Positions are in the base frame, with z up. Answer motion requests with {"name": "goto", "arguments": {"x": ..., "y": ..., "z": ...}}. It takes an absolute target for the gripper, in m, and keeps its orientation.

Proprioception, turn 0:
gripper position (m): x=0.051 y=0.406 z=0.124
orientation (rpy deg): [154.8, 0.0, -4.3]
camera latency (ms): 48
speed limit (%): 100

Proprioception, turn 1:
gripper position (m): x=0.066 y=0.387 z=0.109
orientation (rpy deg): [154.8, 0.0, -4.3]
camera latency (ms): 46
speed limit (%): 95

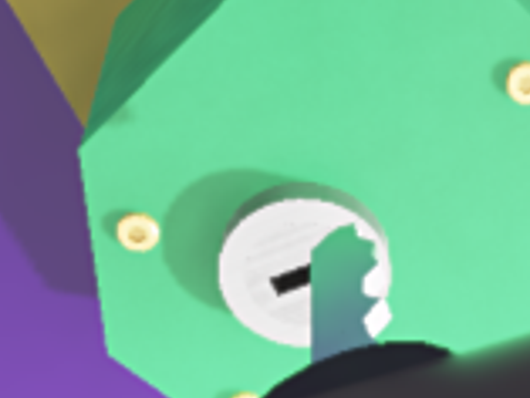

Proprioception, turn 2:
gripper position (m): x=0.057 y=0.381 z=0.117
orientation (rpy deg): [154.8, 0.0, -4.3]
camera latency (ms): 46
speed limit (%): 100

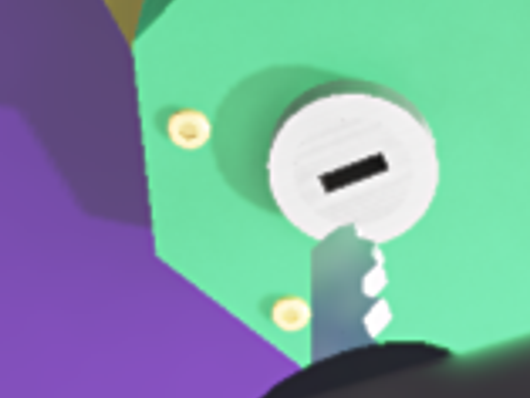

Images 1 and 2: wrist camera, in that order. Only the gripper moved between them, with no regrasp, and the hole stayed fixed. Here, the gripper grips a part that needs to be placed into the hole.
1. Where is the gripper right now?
x=0.057 y=0.381 z=0.117
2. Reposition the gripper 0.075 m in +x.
{"name": "goto", "arguments": {"x": 0.132, "y": 0.381, "z": 0.117}}
